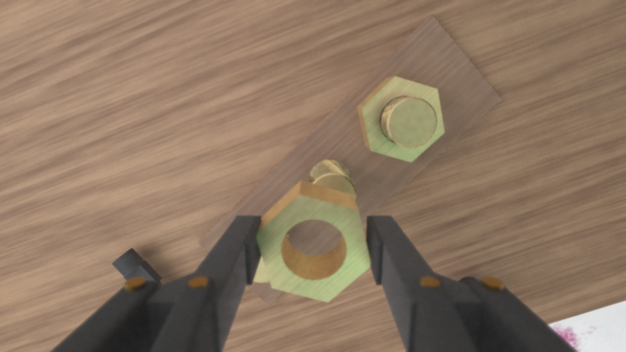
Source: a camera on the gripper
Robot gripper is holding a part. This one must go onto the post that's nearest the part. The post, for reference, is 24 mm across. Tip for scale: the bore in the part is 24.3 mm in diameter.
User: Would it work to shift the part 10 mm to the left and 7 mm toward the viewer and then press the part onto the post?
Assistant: No. That move goes the wrong way. Move the part 10 mm to the right and 7 mm toward the viewer. Then push it straight on.
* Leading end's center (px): (314, 229)
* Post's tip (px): (332, 196)
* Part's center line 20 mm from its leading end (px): (314, 250)
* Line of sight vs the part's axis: 22°
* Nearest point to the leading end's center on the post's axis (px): (335, 211)
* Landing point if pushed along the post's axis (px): (314, 212)
